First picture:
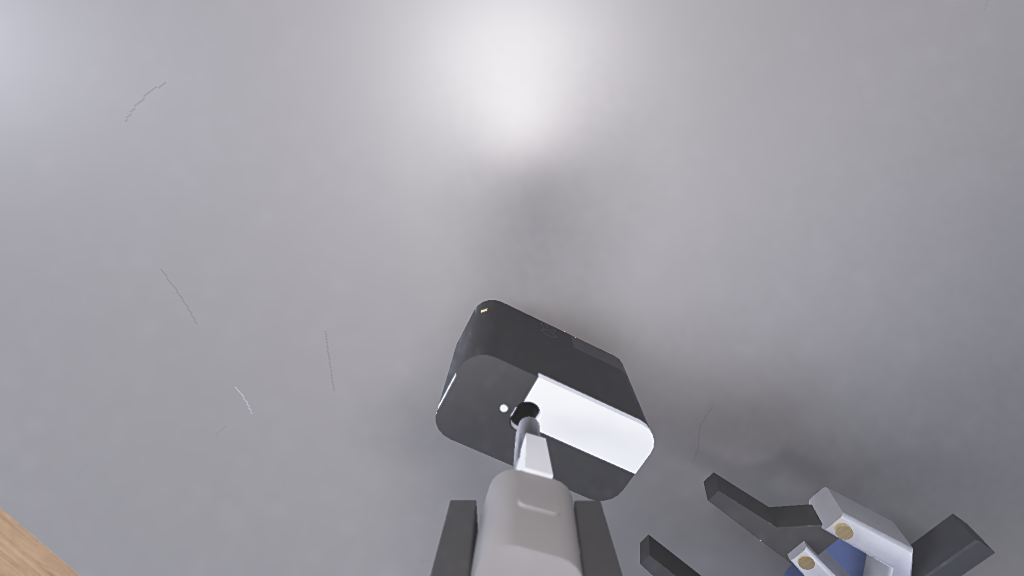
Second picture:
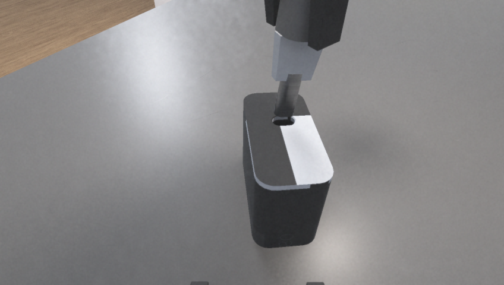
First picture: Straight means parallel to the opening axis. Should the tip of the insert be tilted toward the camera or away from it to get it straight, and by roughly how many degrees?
Toward the camera, 9°

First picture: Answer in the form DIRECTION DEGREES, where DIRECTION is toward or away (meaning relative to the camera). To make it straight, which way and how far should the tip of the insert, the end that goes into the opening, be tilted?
toward 9

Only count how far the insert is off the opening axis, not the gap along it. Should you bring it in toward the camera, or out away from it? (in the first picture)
In toward the camera

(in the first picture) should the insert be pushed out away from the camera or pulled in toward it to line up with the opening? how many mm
pulled in toward the camera, 1 mm

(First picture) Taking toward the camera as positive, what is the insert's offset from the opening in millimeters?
-1 mm

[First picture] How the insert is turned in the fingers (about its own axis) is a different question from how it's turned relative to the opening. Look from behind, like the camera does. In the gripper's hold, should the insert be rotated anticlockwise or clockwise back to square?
It should be rotated anticlockwise by 16 degrees.

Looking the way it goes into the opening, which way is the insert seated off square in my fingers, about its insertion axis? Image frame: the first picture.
Clockwise

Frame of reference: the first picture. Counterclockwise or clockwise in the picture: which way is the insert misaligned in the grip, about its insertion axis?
clockwise

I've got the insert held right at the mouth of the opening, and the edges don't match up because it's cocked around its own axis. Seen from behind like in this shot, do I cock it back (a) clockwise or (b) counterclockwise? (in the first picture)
a

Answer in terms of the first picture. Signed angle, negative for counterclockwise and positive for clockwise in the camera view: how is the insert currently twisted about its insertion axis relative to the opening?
-12°

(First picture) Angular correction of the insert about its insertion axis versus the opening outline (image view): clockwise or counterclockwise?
clockwise
